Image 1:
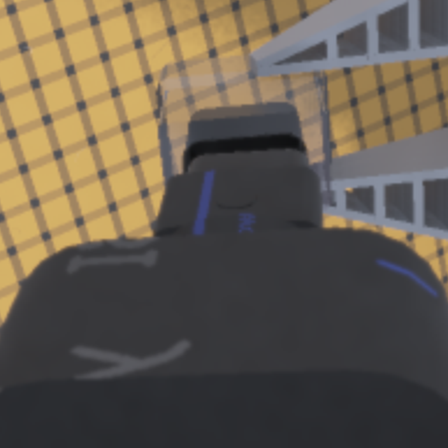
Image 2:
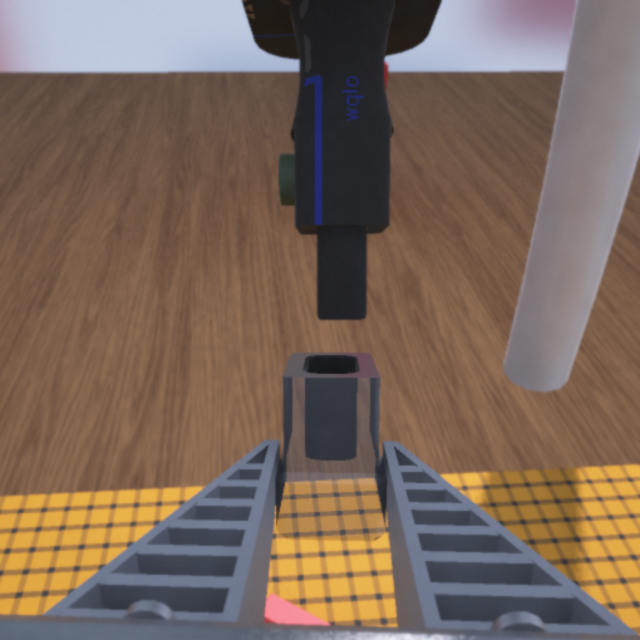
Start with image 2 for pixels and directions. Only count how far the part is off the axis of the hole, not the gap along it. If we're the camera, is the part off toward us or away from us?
toward us

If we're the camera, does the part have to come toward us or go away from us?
away from us

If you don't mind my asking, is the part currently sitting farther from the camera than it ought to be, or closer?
closer

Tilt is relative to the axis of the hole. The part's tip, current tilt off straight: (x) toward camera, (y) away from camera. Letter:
x

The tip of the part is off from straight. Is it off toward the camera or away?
toward

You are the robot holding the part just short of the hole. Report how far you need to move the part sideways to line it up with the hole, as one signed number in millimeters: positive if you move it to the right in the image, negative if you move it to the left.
-1.9 mm

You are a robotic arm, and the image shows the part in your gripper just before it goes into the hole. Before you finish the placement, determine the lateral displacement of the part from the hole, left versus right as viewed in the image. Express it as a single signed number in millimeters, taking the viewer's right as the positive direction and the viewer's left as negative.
+1.9 mm
